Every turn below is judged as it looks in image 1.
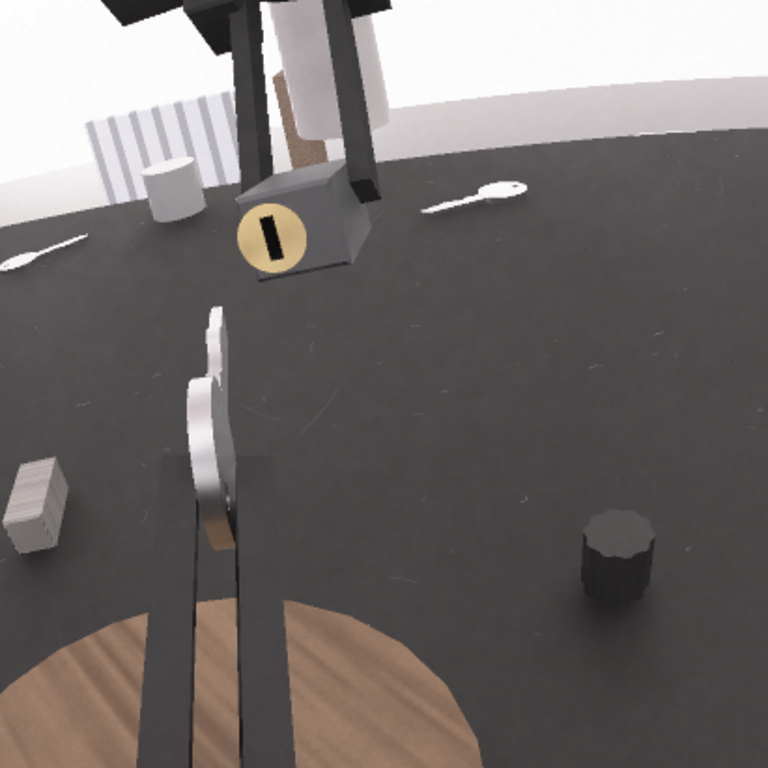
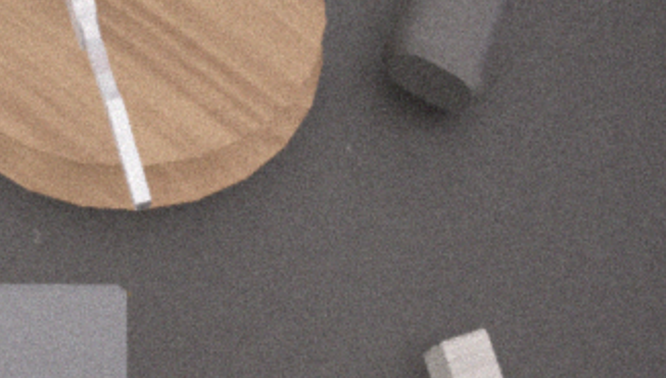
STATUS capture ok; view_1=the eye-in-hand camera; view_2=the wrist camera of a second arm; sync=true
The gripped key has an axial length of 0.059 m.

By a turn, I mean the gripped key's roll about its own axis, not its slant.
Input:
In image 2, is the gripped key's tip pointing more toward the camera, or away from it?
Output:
Toward
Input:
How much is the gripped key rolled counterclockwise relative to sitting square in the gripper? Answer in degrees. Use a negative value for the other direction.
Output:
11
